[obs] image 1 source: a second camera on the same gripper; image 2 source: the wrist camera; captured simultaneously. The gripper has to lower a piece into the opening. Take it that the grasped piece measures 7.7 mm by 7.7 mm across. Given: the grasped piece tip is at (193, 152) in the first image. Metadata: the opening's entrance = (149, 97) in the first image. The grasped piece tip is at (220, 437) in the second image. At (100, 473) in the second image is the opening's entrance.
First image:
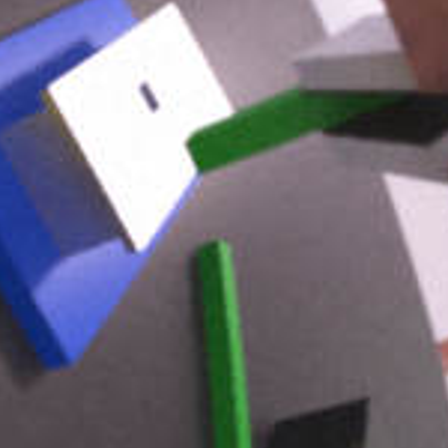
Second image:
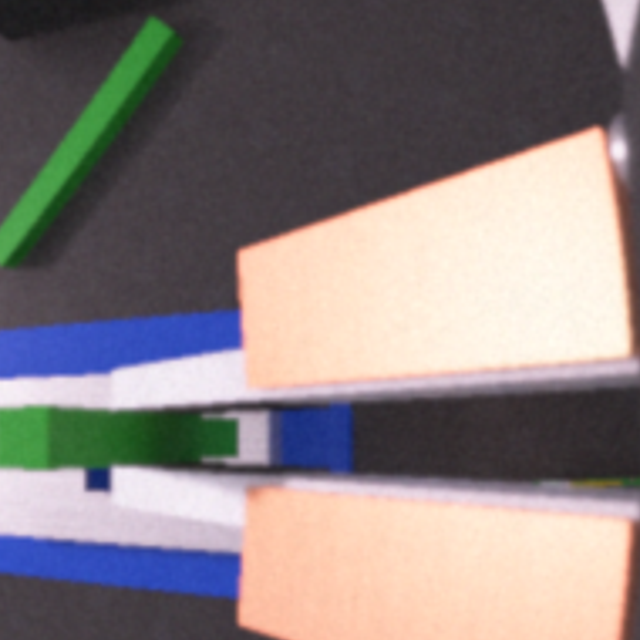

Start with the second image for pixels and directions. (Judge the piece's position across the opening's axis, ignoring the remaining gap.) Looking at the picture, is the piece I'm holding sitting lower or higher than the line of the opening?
higher
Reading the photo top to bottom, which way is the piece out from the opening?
Toward the top
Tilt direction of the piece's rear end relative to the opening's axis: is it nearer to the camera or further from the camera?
Nearer
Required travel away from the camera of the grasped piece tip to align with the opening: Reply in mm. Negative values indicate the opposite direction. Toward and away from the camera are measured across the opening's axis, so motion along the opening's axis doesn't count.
39
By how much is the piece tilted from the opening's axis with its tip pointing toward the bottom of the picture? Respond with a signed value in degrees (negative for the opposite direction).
2
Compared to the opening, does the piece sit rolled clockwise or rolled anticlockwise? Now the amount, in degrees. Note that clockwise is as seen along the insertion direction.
Unclear from this view: somewhere between 18° clockwise and 11° anticlockwise. A closer look or another angle would help.
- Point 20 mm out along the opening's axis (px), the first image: (216, 63)
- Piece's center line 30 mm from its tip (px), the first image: (329, 98)
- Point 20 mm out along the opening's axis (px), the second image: (59, 481)
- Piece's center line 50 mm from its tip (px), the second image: (125, 437)
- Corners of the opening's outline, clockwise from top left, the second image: (83, 455), (116, 455), (116, 493), (84, 491)
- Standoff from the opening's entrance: 19 mm
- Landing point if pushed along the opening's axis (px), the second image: (247, 433)
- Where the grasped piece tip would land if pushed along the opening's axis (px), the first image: (117, 186)
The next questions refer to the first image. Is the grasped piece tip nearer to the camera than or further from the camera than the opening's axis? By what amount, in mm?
Nearer, 35 mm
